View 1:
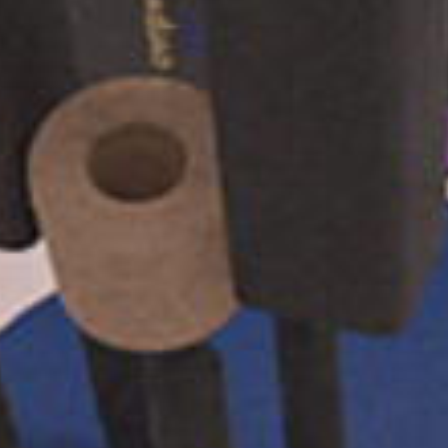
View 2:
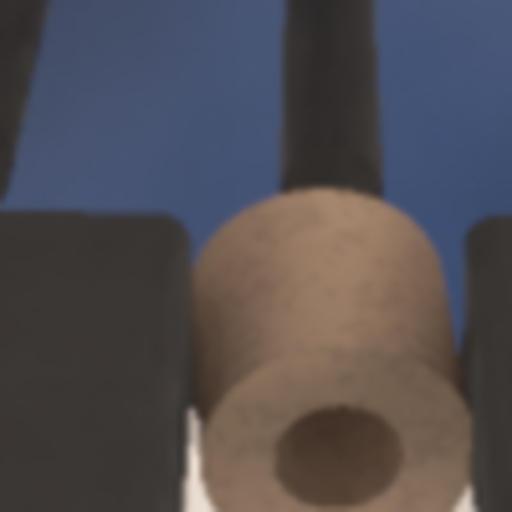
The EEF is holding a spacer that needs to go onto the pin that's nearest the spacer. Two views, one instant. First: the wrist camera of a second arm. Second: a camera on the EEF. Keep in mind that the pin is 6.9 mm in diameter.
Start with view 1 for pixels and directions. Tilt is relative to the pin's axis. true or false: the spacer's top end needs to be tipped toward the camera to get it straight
false
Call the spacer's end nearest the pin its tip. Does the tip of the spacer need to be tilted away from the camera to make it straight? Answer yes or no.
no
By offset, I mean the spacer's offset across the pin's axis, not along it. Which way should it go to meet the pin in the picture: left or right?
Right
